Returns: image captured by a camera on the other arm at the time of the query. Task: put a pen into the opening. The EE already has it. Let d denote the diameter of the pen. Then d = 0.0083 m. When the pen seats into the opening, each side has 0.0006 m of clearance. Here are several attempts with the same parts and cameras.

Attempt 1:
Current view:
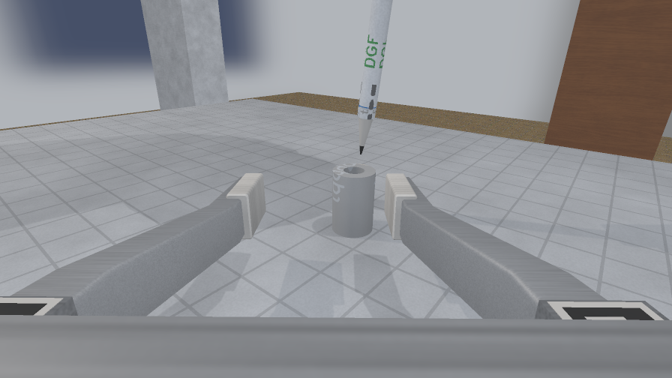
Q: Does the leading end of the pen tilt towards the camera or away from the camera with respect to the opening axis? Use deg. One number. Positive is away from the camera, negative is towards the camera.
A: +6
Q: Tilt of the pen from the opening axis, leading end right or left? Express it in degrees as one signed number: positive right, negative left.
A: -5

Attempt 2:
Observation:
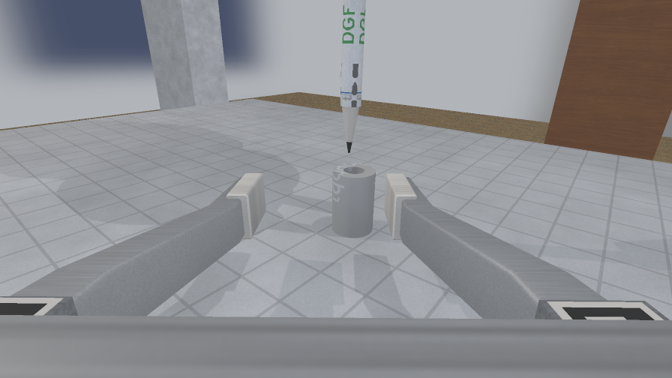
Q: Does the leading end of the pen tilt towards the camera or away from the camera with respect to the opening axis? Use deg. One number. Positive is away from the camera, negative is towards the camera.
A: -1
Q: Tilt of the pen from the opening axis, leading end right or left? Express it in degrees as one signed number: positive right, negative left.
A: 0

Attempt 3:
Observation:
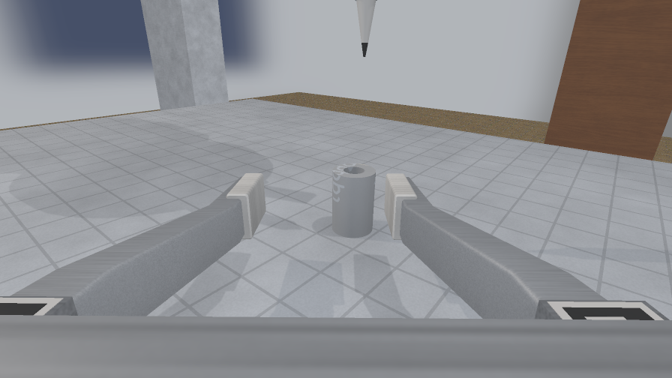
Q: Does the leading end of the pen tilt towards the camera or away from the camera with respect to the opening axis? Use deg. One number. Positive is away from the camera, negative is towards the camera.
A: -7
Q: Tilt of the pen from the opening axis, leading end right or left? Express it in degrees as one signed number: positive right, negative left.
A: 0

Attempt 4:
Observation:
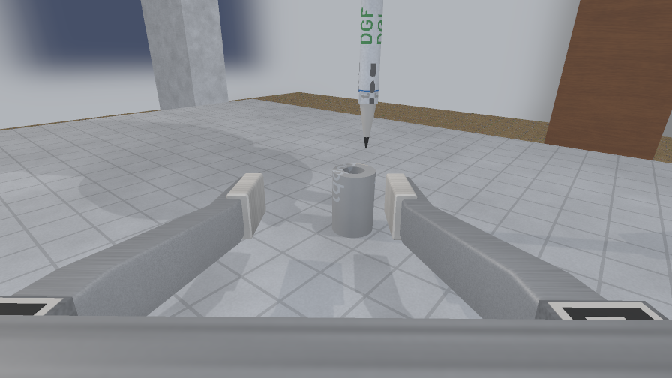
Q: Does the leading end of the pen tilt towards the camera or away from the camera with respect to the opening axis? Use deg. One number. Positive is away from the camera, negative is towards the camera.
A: 0
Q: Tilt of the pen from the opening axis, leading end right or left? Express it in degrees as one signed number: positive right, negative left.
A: 0

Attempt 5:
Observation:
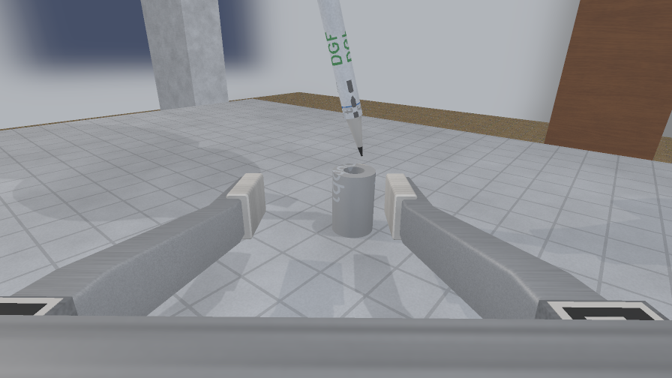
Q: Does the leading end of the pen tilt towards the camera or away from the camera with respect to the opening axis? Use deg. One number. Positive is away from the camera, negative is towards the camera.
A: +5
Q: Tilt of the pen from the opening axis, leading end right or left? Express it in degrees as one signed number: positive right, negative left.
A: +14

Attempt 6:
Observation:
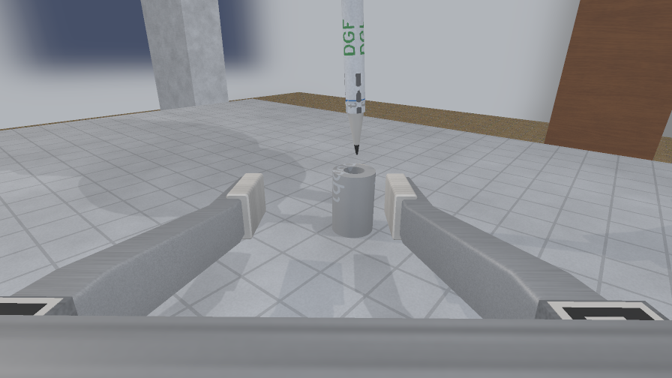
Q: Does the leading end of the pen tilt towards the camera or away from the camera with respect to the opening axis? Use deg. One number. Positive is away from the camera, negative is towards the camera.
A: +2
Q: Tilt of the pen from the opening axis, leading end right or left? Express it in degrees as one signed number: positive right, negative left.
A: +4

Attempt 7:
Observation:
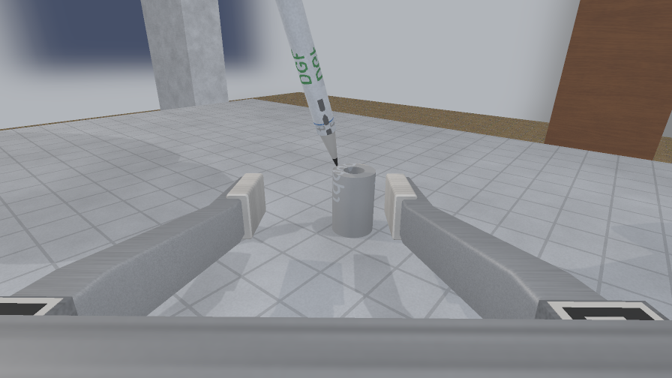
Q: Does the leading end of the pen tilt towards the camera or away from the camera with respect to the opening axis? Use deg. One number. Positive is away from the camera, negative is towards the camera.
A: +20
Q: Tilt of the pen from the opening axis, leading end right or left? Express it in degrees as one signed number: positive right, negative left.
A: +13
